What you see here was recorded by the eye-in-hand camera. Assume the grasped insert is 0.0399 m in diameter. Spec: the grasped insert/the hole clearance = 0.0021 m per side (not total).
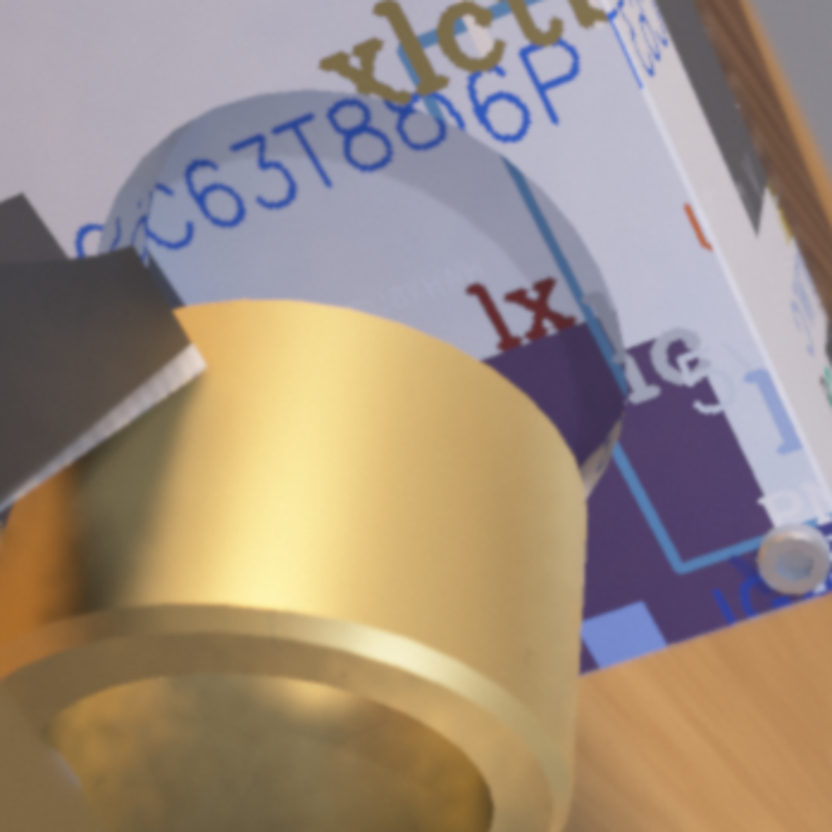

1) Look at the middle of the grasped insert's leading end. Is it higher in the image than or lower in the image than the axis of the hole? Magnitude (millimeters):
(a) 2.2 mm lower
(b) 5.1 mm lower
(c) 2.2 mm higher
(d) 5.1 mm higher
b
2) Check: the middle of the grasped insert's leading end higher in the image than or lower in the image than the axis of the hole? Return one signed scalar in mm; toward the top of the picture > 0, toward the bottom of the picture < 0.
-5.1
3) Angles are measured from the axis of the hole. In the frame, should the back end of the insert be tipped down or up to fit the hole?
up
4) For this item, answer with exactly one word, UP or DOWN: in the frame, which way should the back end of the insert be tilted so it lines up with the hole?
UP
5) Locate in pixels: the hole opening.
(367, 355)
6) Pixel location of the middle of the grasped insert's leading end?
(328, 499)
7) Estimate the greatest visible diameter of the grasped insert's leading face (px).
551 px
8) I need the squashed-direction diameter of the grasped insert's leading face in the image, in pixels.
340 px
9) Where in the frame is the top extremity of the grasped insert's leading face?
(244, 300)
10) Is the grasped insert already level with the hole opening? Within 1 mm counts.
No
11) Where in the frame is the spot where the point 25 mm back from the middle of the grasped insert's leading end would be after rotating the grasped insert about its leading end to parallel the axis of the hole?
(219, 681)
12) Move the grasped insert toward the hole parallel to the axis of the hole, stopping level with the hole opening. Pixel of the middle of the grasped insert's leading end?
(381, 410)
